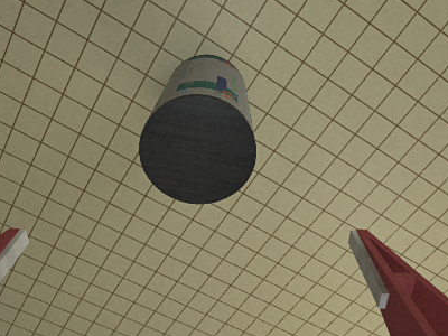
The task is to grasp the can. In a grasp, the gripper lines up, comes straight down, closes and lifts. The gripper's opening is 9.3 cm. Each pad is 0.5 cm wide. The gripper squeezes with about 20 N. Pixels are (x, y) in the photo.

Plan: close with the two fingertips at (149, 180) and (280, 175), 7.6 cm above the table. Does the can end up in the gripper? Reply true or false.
false
